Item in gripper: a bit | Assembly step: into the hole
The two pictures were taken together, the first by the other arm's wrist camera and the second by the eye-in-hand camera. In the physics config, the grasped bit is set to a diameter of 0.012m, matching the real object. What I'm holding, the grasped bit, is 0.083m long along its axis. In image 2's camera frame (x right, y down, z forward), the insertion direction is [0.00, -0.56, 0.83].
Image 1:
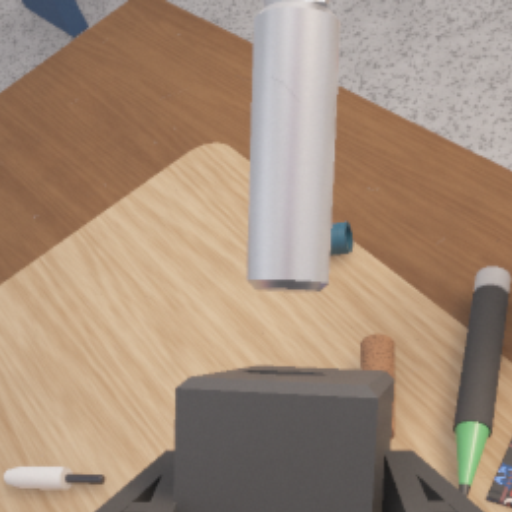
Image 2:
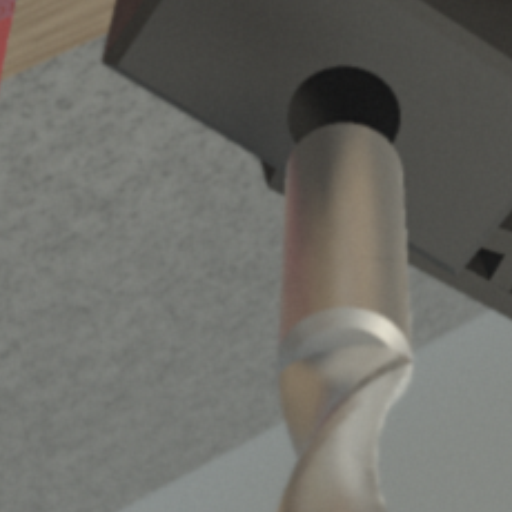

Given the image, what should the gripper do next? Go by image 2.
It's lined up and straight, so slide it straight in.
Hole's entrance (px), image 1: (284, 372)
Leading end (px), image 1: (287, 290)
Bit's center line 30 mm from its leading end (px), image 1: (295, 71)
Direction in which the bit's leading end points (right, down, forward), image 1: [-0.04, 0.99, 0.16]
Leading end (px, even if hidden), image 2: (344, 170)
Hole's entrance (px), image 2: (344, 117)
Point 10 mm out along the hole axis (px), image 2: (344, 161)
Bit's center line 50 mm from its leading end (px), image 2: (344, 458)
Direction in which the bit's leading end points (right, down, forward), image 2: [0.00, -0.56, 0.83]
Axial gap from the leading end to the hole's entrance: 11.9 mm
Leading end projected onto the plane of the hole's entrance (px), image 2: (344, 118)
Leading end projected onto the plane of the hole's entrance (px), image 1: (284, 372)
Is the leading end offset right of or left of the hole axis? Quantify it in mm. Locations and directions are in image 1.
0.0 mm
